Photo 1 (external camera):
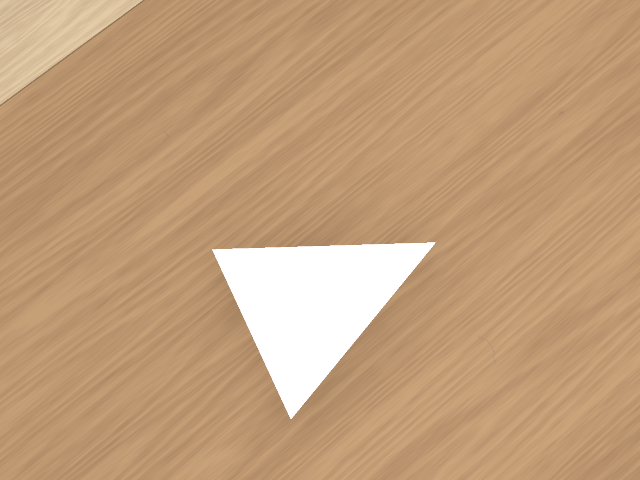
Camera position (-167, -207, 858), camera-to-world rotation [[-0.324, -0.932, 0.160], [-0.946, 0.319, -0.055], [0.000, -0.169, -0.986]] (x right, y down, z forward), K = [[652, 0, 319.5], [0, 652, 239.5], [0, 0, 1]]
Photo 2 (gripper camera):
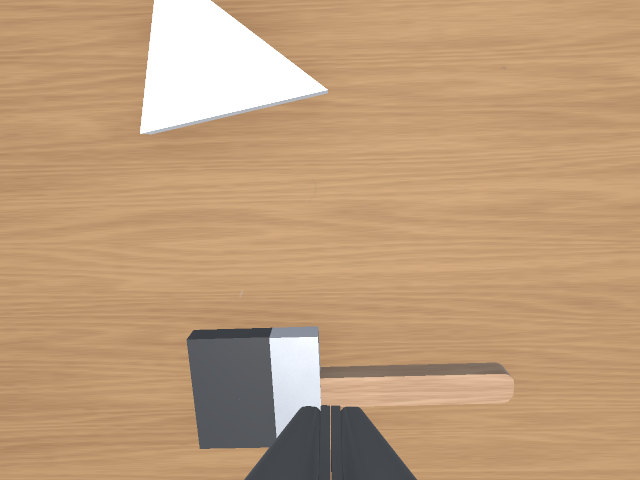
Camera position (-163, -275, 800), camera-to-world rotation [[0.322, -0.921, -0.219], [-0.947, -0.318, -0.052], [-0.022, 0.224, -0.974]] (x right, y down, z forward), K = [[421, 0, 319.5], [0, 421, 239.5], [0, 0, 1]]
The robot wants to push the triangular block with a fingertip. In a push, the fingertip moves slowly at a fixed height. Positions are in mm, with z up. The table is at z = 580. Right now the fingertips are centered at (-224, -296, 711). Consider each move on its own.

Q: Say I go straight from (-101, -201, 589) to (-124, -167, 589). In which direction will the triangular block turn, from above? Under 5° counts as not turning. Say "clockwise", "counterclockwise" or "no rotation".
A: counterclockwise

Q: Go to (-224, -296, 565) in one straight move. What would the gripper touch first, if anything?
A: The table

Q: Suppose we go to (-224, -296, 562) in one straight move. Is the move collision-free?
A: No

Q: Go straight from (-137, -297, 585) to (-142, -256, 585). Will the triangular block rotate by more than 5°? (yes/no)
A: no

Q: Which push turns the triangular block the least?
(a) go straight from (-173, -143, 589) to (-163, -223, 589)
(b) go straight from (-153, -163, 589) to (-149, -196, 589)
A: (b)

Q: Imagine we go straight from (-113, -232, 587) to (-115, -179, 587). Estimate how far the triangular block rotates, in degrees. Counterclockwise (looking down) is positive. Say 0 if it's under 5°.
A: 11
